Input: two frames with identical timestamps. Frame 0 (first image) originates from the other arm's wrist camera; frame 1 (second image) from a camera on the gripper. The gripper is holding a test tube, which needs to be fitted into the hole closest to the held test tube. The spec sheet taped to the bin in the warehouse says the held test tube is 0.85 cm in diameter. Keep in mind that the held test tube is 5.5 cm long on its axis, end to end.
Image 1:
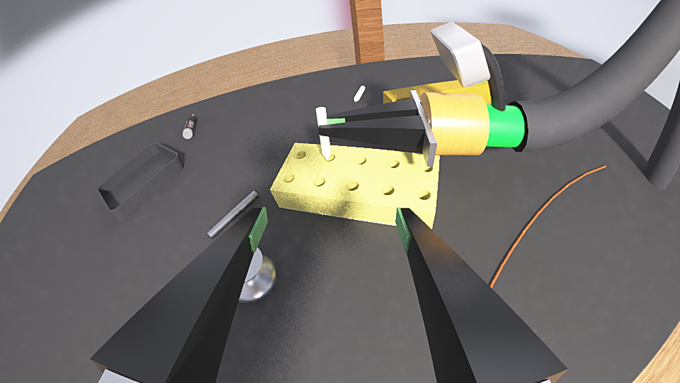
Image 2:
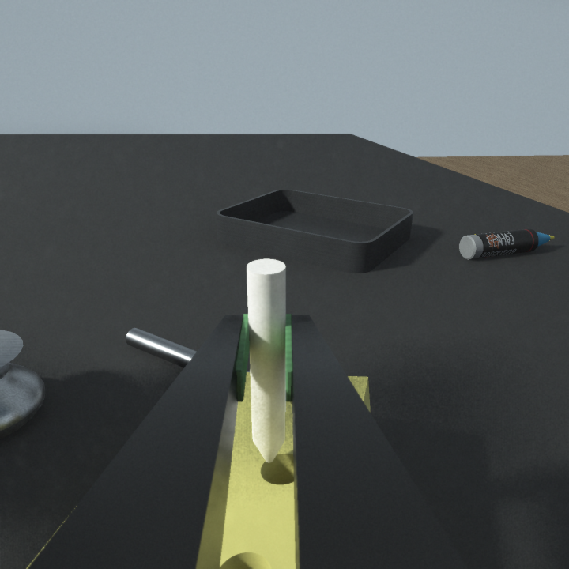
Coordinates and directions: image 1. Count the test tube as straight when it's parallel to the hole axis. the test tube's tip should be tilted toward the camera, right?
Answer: no
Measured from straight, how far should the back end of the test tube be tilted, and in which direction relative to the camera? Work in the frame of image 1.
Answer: 5°, toward the camera
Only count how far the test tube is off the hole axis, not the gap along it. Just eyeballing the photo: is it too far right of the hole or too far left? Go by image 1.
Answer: It's too far left.
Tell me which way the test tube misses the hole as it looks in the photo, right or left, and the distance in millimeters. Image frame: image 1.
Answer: Left, 2.6 millimeters
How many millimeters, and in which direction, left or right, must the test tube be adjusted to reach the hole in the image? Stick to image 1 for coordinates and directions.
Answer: 2.6 mm, right
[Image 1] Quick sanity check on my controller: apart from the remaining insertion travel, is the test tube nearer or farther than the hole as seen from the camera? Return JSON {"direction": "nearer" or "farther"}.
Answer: {"direction": "nearer"}
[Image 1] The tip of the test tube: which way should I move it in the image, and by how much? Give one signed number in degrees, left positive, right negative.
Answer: -6°
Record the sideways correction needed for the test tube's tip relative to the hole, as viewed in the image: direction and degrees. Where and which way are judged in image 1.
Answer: Right, 6°
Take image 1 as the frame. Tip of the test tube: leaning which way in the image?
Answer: Left
